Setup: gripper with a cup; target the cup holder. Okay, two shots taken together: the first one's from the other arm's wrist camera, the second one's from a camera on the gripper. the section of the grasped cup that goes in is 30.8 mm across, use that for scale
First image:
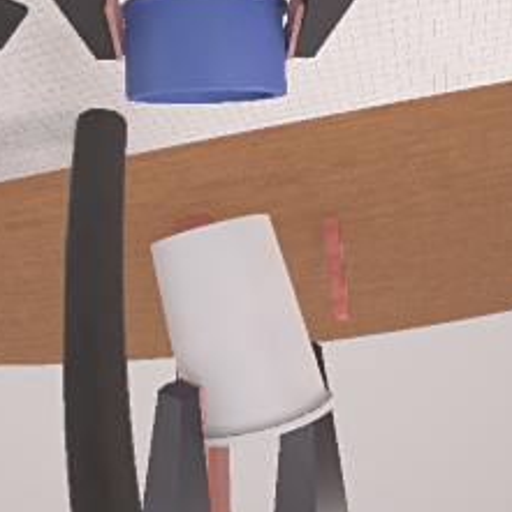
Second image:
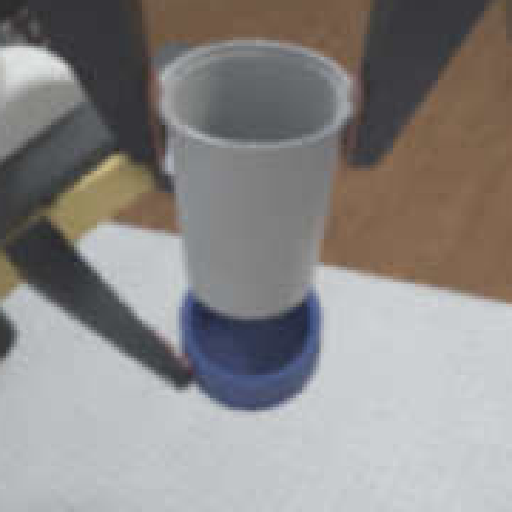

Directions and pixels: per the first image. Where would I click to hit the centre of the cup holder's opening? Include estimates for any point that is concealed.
(206, 97)
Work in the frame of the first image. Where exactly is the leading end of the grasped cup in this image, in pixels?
(209, 231)
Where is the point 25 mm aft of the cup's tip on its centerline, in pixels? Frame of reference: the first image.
(235, 326)
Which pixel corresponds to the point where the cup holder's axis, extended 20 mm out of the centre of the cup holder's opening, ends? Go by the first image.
(209, 176)
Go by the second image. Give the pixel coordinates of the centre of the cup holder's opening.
(250, 317)
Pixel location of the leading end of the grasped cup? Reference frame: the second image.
(250, 268)
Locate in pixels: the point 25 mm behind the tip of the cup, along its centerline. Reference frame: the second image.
(252, 187)
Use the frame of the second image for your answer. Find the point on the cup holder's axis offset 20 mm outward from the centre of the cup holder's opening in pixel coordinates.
(251, 290)
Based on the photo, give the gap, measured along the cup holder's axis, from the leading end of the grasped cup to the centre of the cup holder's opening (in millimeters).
34
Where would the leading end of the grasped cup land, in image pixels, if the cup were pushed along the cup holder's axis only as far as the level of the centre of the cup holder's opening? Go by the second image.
(250, 317)
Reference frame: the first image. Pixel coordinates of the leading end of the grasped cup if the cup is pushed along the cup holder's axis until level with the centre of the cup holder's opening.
(206, 97)
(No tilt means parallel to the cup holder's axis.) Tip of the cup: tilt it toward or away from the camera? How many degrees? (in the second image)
Away, 19.2°
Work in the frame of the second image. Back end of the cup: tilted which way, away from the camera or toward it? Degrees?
Away from the camera, 19.2°
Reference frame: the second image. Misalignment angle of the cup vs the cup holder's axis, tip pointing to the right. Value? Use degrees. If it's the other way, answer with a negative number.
-0.9
